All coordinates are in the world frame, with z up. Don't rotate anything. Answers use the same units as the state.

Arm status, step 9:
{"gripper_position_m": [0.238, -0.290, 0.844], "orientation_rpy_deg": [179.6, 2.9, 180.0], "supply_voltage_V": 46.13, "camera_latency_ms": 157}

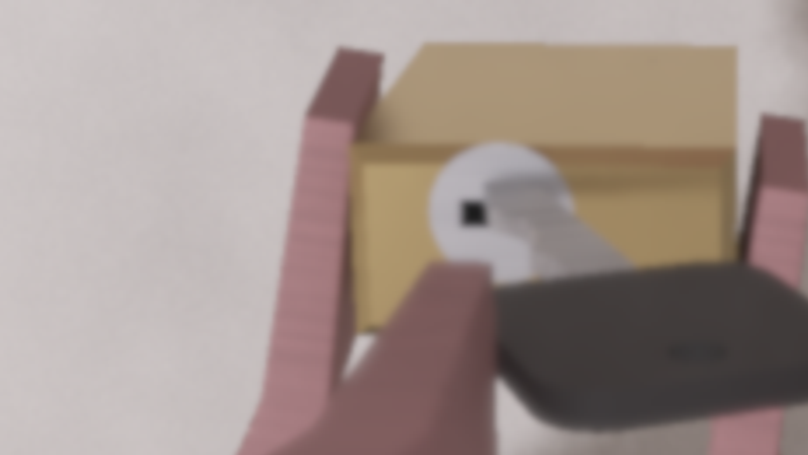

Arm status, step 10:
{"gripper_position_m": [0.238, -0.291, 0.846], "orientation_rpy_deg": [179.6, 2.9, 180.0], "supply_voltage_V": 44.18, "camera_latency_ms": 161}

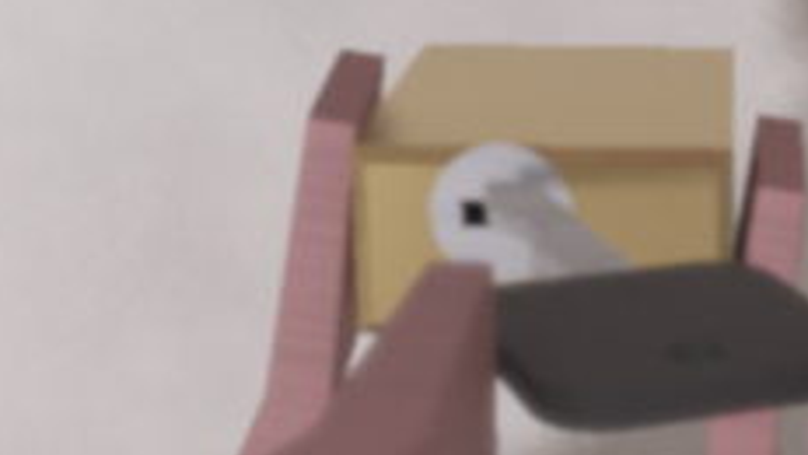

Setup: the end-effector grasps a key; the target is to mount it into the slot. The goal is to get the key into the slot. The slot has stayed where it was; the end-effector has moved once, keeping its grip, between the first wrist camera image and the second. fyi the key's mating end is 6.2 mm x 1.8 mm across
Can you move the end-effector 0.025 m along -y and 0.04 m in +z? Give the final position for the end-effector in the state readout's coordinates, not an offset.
[0.238, -0.316, 0.886]
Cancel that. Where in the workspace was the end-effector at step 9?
[0.238, -0.290, 0.844]
